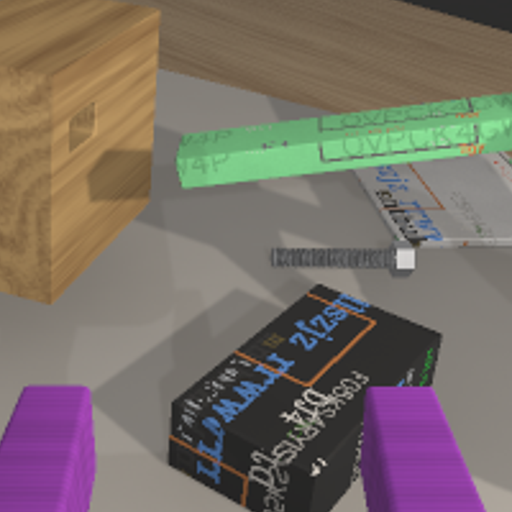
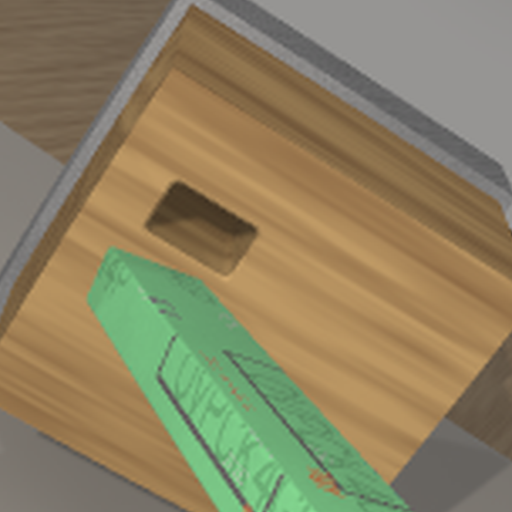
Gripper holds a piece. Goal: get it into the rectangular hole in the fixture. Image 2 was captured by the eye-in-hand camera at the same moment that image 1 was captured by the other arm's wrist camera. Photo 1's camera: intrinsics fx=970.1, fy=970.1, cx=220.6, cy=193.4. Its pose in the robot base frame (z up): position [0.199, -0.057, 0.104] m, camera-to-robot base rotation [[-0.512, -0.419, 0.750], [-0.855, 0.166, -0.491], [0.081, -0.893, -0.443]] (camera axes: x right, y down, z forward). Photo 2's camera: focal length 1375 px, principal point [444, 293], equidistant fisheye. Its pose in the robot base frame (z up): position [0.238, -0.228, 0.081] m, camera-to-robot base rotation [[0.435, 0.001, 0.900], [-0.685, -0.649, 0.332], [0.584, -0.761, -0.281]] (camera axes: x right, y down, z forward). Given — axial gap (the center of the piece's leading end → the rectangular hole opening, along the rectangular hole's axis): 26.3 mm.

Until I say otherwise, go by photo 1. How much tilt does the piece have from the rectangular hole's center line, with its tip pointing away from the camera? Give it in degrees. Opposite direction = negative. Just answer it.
-5

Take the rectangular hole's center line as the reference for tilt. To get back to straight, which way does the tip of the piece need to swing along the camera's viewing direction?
Away from the camera

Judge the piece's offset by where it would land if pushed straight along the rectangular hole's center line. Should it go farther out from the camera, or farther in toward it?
Farther out from the camera, 5.7 mm.

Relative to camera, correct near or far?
Far

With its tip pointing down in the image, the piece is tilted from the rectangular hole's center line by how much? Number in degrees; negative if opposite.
+19

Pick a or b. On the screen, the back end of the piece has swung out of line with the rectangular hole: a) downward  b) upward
b

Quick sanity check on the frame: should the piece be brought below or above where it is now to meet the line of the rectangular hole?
Above
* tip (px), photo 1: [181, 161]
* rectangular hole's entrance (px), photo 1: [83, 127]
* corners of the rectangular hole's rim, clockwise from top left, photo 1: [70, 120], [96, 101], [95, 134], [69, 154]
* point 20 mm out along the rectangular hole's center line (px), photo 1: [165, 145]
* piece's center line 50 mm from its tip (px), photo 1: [417, 132]
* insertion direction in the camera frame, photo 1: [-0.94, -0.21, 0.26]
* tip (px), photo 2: [144, 290]
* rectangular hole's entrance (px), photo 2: [201, 231]
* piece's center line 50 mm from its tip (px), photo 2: [285, 474]
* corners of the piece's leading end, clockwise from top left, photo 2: [108, 244], [202, 279], [178, 334], [84, 301]
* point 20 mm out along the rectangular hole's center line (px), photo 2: [193, 294]
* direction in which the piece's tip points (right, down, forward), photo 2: [-0.43, -0.31, 0.85]
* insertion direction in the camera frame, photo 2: [-0.11, -0.42, 0.90]
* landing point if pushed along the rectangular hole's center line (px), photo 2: [162, 207]
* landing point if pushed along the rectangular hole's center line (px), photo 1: [70, 137]

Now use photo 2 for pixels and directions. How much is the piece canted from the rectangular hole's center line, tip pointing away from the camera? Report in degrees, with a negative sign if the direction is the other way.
+9

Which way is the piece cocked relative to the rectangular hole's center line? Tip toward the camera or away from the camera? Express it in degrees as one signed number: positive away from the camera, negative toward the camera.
+9
